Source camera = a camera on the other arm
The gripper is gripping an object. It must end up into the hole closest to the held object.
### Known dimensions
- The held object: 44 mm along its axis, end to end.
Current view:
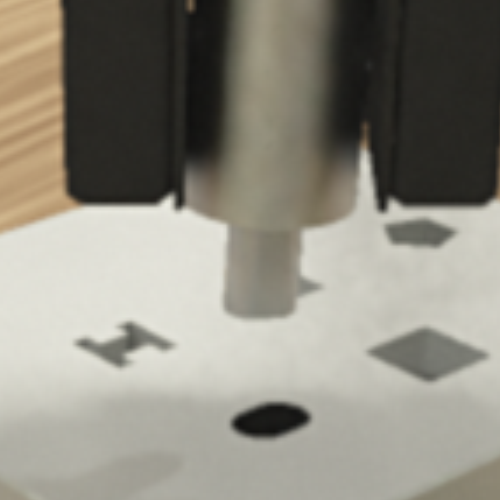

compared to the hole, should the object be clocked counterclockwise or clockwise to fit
counterclockwise
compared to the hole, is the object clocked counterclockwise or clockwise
clockwise
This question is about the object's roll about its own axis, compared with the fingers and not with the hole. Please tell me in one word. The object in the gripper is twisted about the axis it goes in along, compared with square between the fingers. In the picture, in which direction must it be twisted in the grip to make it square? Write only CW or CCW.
CW
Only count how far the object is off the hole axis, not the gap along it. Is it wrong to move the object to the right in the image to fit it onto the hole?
No
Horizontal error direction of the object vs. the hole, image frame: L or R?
L
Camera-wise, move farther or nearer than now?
Nearer
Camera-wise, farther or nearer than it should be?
Farther
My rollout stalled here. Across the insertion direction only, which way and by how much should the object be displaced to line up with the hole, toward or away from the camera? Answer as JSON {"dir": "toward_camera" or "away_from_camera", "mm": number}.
{"dir": "toward_camera", "mm": 1.4}
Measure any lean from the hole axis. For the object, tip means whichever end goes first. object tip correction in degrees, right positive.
3
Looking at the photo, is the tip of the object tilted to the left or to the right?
To the left.
